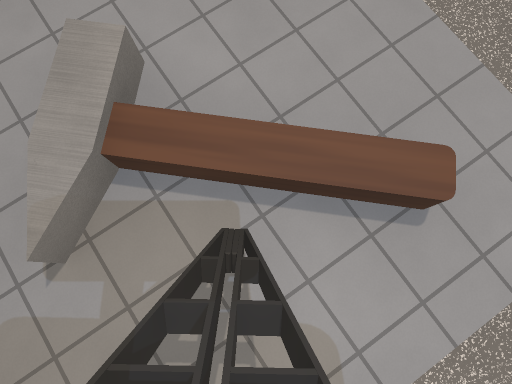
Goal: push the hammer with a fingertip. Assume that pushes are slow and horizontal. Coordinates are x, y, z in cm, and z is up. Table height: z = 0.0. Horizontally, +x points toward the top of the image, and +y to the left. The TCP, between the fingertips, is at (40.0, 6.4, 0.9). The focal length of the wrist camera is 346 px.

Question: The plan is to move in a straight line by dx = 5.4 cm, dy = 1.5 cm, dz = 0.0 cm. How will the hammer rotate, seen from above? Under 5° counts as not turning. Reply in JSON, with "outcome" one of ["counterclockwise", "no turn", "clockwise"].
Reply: {"outcome": "counterclockwise"}
